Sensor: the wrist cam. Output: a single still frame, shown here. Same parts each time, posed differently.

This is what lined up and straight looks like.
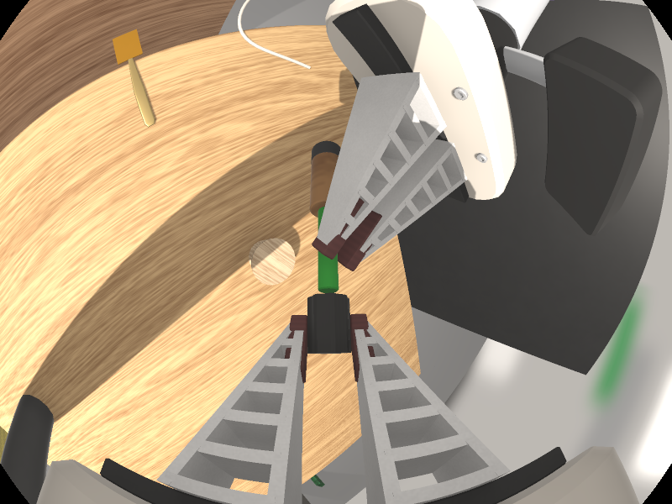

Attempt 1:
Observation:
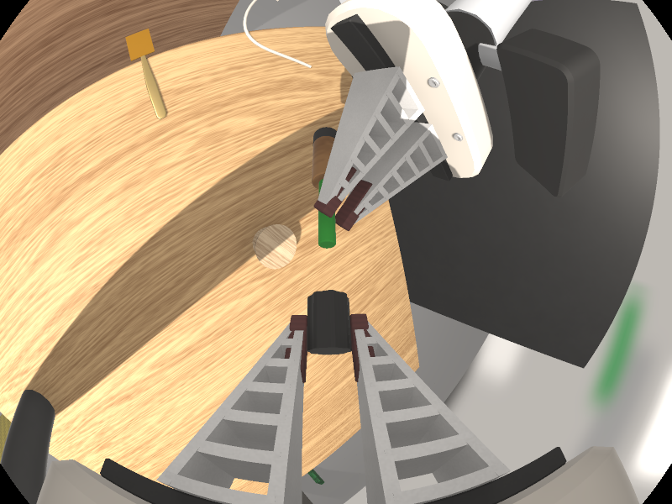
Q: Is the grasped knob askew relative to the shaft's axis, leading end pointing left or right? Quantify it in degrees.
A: 0.1° left
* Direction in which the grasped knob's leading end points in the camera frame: [-0.03, -0.84, 0.55]

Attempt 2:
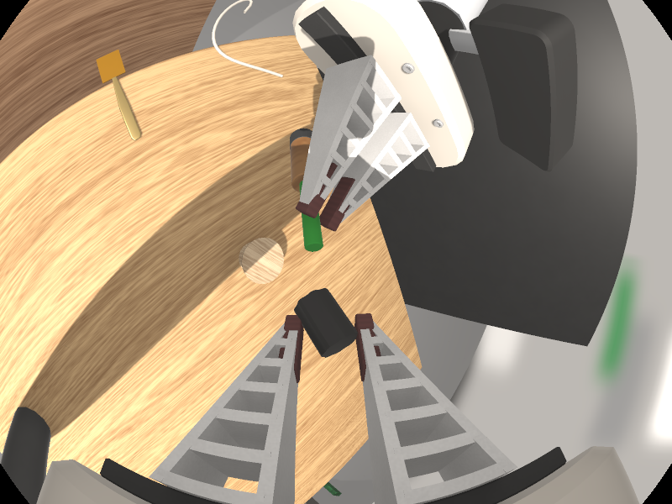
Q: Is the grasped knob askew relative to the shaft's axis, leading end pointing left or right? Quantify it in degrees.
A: 23.2° left
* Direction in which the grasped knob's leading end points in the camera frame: [-0.53, -0.68, 0.52]

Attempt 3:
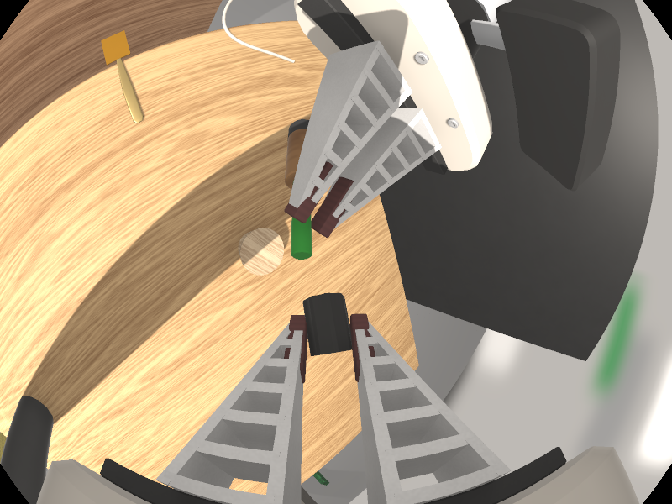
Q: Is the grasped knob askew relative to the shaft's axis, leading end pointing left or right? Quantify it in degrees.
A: 5.7° left
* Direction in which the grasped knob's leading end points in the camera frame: [-0.17, -0.90, 0.40]
